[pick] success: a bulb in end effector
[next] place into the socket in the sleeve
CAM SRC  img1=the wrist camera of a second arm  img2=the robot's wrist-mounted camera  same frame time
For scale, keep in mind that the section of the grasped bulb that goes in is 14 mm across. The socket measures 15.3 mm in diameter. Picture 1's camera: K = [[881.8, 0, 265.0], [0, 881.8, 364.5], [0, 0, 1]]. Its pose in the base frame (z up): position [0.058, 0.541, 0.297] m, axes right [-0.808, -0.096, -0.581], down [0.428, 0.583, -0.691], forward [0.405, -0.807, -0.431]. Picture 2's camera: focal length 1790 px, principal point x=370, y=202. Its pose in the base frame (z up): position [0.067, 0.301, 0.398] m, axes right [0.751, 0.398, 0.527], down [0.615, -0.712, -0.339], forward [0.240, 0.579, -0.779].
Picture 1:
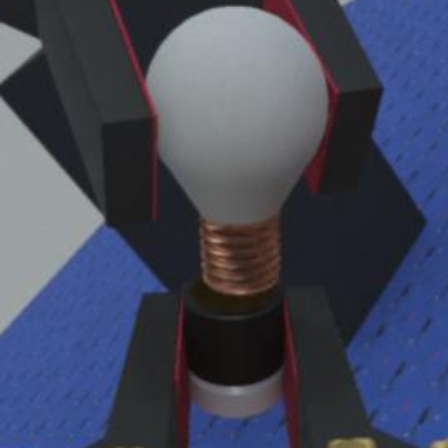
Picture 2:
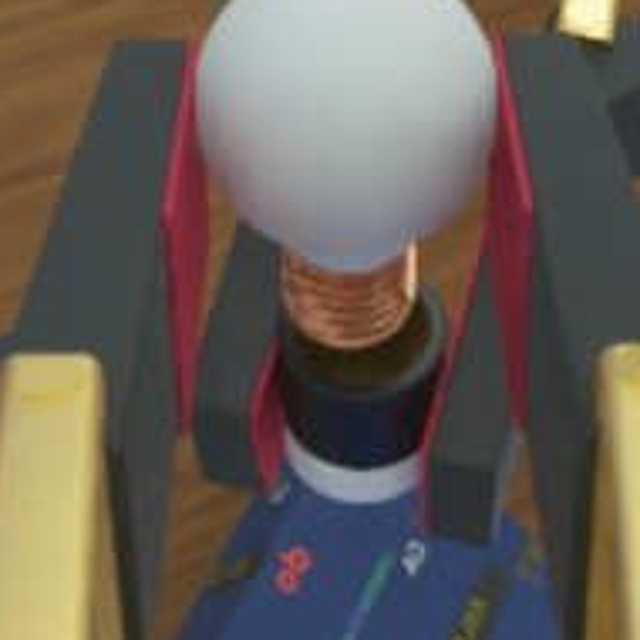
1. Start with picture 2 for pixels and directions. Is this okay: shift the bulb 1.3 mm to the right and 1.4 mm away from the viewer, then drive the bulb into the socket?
No. That move goes the wrong way. Shift the bulb 1.3 mm to the right and 1.4 mm toward the viewer. Then push it straight in.
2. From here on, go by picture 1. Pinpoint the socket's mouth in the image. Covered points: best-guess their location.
x=232, y=289
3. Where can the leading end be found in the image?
x=241, y=277
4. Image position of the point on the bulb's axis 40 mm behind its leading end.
x=234, y=49
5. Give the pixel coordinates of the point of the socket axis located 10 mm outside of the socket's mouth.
x=230, y=240
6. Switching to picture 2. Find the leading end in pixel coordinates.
x=349, y=298
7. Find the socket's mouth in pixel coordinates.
x=361, y=325
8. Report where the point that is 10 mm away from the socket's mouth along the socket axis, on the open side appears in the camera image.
x=361, y=270
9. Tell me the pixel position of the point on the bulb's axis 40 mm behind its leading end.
x=345, y=40
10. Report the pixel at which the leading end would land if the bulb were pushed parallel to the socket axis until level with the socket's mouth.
x=349, y=315
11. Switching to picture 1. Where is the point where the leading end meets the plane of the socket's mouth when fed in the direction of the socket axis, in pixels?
x=242, y=292
